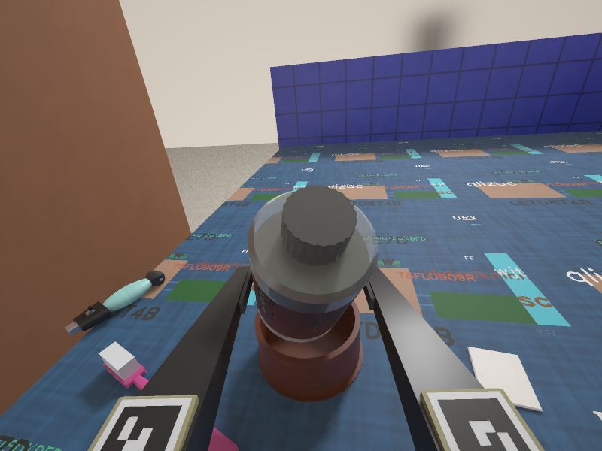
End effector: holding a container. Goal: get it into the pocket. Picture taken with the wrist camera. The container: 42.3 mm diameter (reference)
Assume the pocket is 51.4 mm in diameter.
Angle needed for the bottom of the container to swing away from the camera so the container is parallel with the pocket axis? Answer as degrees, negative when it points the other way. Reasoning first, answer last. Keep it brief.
If it were straight, the container would be seen about 47° from end-on
It's seen about 19° from end-on
Its rear end leans 47 - 19 = 28° toward the camera, so its bottom points away from the camera
=> -28
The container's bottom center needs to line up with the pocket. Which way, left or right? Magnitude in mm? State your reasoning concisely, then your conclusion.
Bottom at [299, 297], pocket at [307, 315]
Gap along the axis ≈ 16.6 mm
Pushed straight in, it lands at [302, 321]
Its miss has a component of 5.5 px left
Scale that way ≈ 1.87 px/mm
Offset = 5.5 / 1.87 = 2.9 mm
=> right, 2.9 mm
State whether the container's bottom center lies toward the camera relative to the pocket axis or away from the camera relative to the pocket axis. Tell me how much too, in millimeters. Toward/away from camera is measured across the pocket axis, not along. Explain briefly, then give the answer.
Bottom at [299, 297], pocket at [307, 315]
Gap along the axis ≈ 16.6 mm
Pushed straight in, it lands at [302, 321]
Its miss has a component of 5.6 px toward the camera
Scale that way ≈ 1.44 px/mm
Offset = 5.6 / 1.44 = 3.9 mm
=> toward, 3.9 mm
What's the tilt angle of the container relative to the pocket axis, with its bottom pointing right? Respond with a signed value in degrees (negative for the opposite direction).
-7
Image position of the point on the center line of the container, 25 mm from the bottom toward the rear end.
[304, 278]
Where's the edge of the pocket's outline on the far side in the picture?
[303, 284]
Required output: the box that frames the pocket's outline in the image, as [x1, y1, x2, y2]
[259, 284, 355, 358]
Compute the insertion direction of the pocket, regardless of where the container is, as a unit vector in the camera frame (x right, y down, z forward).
[0.08, 0.88, 0.46]
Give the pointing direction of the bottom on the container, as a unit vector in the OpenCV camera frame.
[-0.08, 0.55, 0.83]
